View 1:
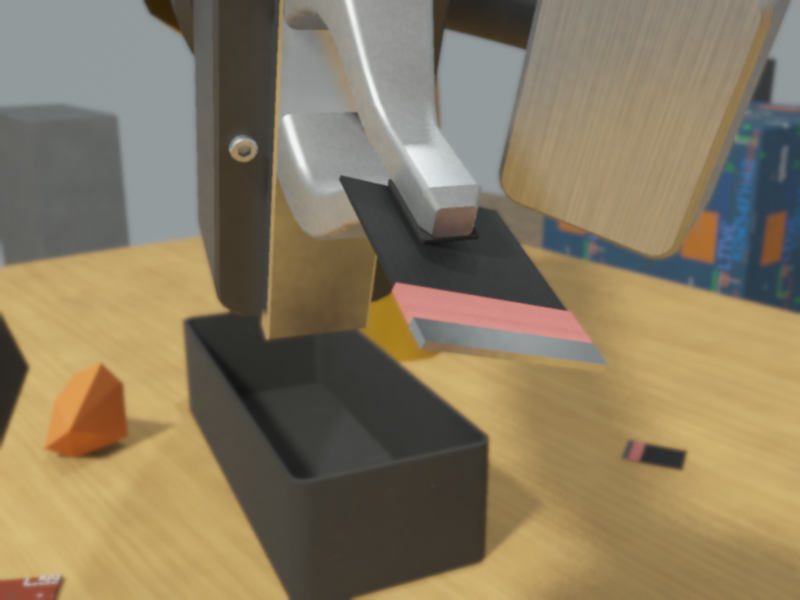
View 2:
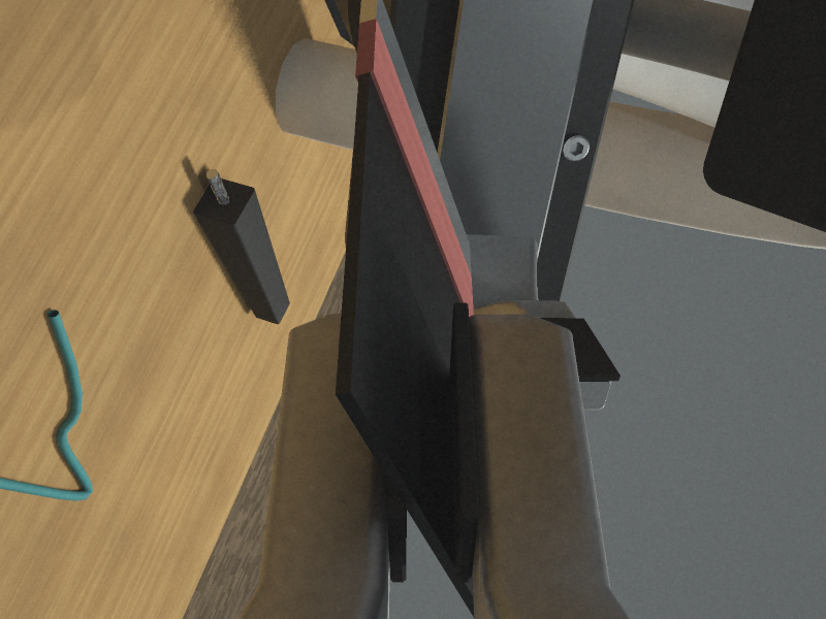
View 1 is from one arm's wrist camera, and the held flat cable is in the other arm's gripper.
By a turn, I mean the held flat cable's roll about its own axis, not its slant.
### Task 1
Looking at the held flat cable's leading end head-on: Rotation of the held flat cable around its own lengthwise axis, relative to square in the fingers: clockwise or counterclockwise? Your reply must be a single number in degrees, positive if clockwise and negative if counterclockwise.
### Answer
17
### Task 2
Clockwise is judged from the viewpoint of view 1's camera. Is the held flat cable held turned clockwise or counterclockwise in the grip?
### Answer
clockwise
